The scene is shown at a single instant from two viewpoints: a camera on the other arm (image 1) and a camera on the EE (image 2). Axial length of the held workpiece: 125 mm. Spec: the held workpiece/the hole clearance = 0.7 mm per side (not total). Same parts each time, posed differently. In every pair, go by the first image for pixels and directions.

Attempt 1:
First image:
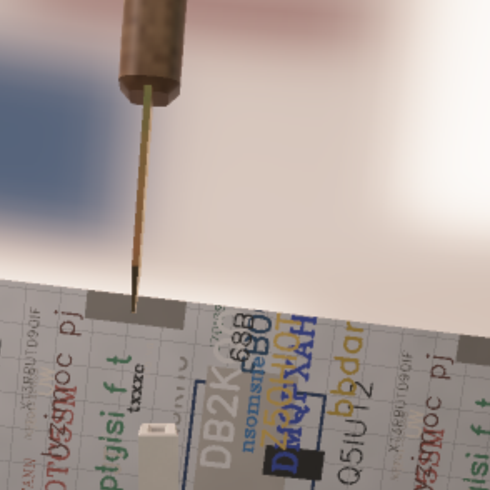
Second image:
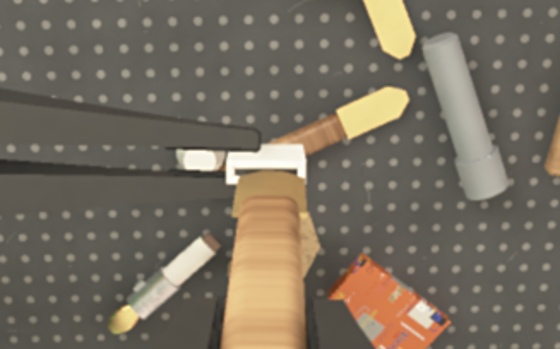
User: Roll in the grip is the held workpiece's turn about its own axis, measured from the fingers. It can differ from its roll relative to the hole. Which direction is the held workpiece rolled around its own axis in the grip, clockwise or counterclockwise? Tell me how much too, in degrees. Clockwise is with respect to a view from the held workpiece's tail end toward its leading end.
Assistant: 0°

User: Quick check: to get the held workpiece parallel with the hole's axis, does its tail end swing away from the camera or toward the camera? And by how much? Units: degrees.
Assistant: Away, 1°

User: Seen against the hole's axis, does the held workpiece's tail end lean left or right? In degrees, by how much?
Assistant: Right, 4°

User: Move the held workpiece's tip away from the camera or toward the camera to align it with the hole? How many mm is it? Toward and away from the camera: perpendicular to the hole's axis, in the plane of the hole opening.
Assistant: Toward, 2 mm

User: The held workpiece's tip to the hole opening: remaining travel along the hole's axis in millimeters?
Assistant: 22 mm

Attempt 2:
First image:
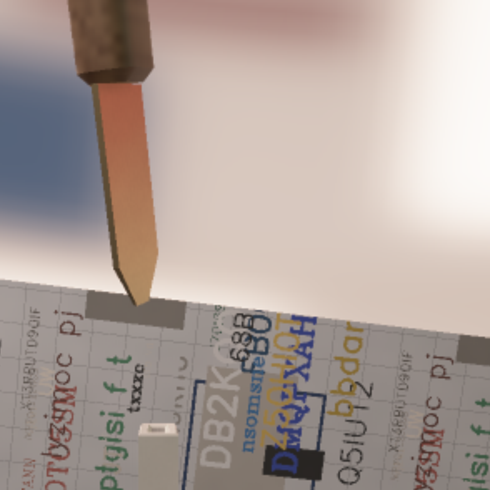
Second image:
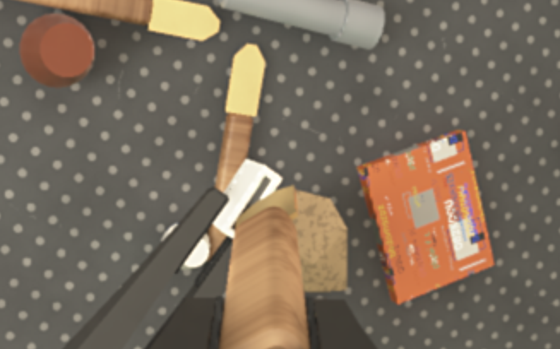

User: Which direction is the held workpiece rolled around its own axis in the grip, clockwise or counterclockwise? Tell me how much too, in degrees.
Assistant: Counterclockwise, 32°

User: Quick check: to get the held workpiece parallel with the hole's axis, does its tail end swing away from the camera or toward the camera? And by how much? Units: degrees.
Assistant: Away, 12°

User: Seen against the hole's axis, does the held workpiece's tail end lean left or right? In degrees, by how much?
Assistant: Left, 6°

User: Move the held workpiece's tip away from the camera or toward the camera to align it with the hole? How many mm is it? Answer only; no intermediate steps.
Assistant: Toward, 3 mm

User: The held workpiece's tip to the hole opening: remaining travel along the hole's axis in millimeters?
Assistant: 24 mm

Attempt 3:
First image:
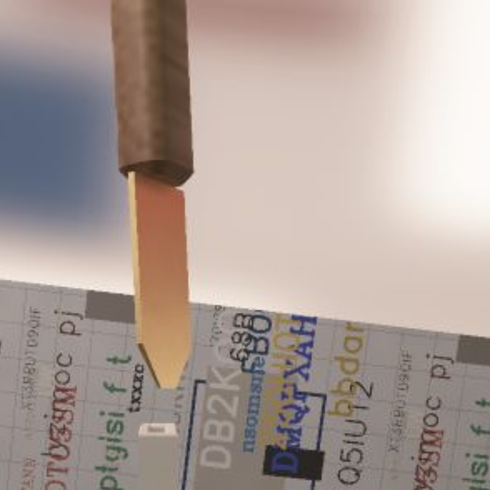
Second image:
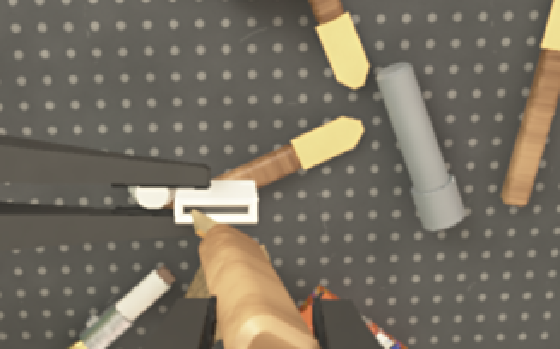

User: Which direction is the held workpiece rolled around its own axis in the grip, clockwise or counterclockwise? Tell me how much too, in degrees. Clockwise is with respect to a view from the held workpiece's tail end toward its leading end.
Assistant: Clockwise, 31°

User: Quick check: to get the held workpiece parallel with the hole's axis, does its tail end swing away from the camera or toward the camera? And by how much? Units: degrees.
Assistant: Toward, 5°

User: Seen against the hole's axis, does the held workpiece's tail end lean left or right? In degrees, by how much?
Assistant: Left, 3°

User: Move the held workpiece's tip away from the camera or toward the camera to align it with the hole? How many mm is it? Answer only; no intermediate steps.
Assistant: Toward, 1 mm

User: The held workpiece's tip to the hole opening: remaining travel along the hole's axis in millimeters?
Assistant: 8 mm

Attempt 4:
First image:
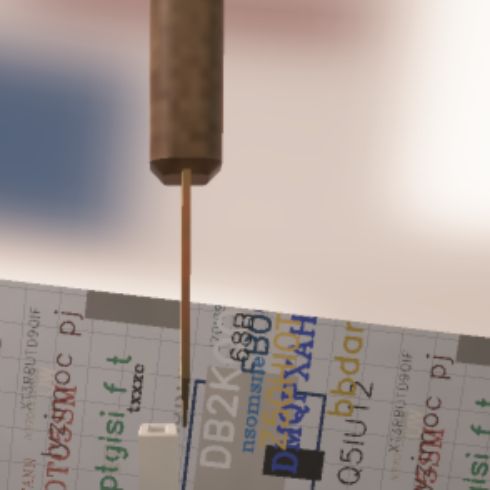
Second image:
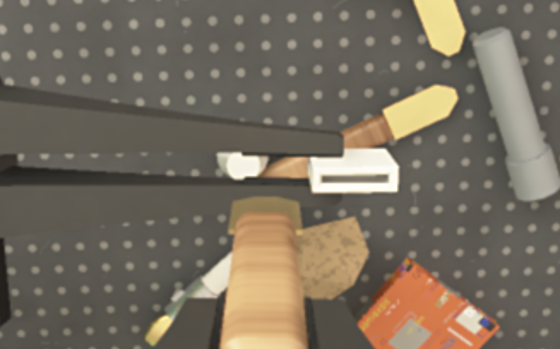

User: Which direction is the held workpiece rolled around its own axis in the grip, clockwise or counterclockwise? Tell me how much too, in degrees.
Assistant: 0°

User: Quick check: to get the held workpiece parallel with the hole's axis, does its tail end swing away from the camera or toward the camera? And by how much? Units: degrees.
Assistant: Away, 1°

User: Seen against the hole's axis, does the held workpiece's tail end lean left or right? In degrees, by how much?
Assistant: 0°

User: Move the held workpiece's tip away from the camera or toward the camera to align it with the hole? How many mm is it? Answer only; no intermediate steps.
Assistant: Away, 25 mm

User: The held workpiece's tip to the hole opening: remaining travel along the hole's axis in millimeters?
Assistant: 2 mm
